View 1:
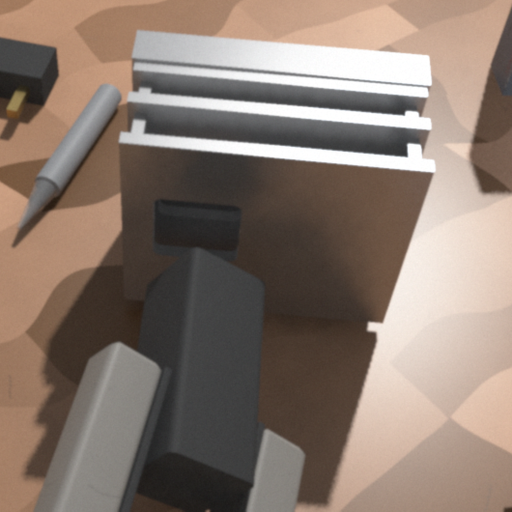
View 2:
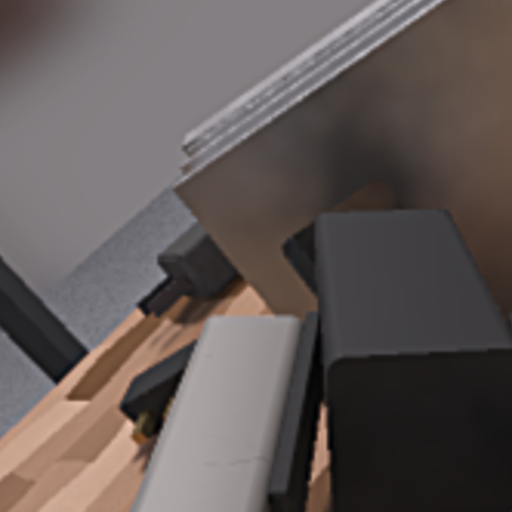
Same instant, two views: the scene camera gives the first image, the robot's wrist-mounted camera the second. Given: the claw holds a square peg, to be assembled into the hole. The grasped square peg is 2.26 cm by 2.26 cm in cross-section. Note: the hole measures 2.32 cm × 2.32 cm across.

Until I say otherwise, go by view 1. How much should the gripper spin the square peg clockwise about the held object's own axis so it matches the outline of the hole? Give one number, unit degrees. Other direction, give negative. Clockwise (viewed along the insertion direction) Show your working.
Across its leading end, its midline runs from [168, 267] to [240, 303]
Matched to the hole, that would run from [160, 281] to [250, 289]
So it's rolled about 33° clockwise
Answer: -33

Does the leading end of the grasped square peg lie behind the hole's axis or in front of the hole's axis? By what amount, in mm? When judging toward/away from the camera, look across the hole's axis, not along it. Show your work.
View 1: leading end at [205, 285], hole at [196, 231]
View 2: leading end at [384, 276], hole at [364, 260]
Let g be the gap along the axis, d the offset away from view 1's camera, and s the offset to the right in view 1
s ≈ 3.9 mm
In view 1 it looks 13.3 mm out along the axis: 0.77 g + 0.64 d - 0.01 s = 13.3
In view 2 it looks 3.3 mm out along the axis: 0.34 g + 0.87 d - 0.35 s = 3.3
Solving: g = 19.1 mm, d = -2.1 mm
Answer: in front, 2.1 mm

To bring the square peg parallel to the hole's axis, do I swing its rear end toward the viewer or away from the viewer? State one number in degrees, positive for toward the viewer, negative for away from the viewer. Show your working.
If it were straight, the square peg would be seen about 53° from end-on
It's seen about 53° from end-on
Its rear end leans 53 - 53 = 0°
Answer: 0

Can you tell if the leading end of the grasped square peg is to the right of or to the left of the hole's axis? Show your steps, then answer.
Leading end at [205, 285], hole at [196, 231]
Gap along the axis ≈ 19.3 mm
Pushed straight in, it lands at [211, 227]
Its miss has a component of 14.8 px to the right
Scale that way ≈ 3.76 px/mm
Offset = 14.8 / 3.76 = 3.9 mm
Answer: right

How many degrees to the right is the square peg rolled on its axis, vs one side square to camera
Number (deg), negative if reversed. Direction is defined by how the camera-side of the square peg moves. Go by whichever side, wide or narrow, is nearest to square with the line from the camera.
32
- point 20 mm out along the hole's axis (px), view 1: [189, 291]
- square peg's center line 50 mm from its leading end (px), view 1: [186, 467]
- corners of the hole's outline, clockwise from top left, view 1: [153, 198], [242, 206], [236, 262], [152, 254]
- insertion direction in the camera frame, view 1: [0.08, -0.77, 0.63]
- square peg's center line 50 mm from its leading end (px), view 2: [422, 422]
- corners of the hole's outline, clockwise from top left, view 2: [276, 246], [381, 175], [449, 273], [348, 339]
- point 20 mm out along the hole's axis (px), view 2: [373, 300]
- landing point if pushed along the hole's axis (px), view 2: [375, 239]
